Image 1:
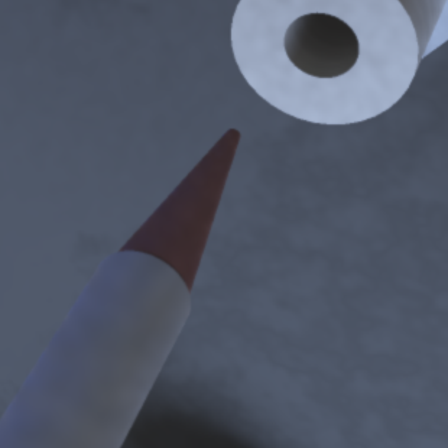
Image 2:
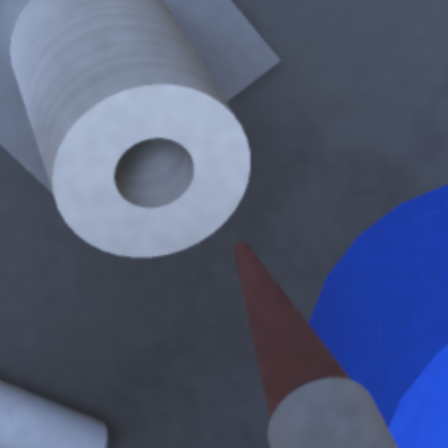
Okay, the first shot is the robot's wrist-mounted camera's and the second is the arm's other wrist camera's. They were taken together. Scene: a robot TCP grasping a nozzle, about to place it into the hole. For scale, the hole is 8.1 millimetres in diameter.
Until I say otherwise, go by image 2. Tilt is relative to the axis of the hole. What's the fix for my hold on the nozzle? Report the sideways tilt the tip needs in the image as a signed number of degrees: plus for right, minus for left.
-2°
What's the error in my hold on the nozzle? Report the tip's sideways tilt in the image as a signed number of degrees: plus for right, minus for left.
2°
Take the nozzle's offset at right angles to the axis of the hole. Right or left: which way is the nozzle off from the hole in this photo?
It's off to the right.
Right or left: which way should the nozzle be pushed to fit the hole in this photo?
It should be pushed to the left.
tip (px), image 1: [233, 134]
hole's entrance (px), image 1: [321, 45]
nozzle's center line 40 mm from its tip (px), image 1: [84, 391]
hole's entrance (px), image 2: [154, 173]
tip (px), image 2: [241, 248]
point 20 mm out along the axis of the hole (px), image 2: [200, 270]
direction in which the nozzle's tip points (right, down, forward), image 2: [-0.42, -0.45, 0.79]
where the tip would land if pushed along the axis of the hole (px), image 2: [196, 163]
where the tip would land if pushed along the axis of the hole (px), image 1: [283, 52]
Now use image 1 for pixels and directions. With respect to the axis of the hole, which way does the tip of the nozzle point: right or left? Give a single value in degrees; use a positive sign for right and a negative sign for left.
-1
